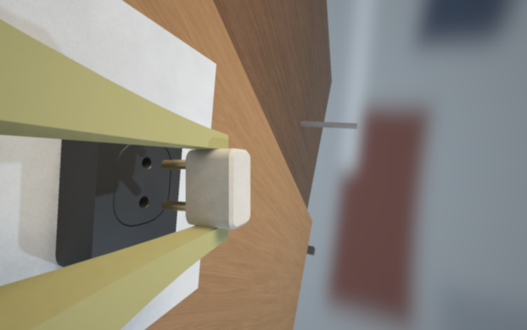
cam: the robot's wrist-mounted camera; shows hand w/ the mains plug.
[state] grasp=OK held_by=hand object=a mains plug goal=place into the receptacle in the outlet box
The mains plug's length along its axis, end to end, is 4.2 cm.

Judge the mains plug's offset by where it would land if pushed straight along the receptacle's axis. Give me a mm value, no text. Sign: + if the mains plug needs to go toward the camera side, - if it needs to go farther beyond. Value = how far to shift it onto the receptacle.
1

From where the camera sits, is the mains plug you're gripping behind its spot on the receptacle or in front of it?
Behind

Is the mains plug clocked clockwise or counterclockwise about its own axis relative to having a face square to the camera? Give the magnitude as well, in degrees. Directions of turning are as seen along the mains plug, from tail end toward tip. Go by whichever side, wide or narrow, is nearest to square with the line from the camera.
6° counterclockwise

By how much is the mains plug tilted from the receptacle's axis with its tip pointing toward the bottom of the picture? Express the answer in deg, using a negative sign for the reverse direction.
6

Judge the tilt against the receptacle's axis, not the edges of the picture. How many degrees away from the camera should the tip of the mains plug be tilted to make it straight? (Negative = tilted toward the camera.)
-2°
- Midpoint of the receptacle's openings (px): (145, 182)
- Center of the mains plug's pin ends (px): (164, 184)
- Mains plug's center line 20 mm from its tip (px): (198, 186)
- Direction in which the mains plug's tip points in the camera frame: [-0.93, 0.00, 0.38]
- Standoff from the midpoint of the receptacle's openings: 10 mm
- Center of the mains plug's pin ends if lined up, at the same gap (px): (161, 185)
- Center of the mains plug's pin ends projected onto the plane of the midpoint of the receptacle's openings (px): (148, 182)
